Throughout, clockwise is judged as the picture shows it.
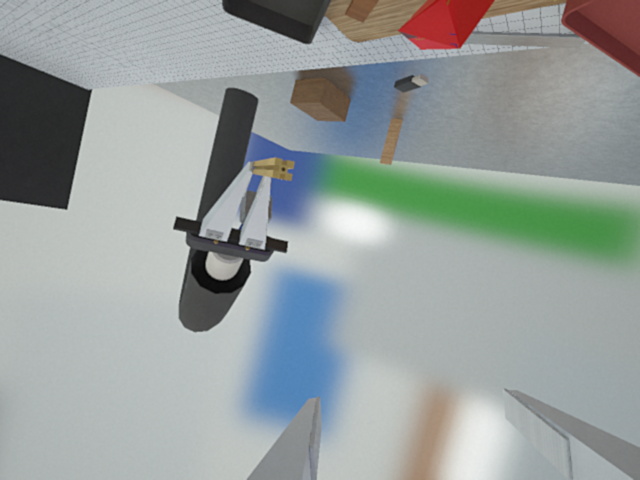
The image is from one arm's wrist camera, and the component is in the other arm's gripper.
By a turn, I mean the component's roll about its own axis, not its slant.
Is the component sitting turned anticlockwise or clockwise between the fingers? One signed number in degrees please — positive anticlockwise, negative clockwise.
5
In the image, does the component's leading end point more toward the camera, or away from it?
Toward
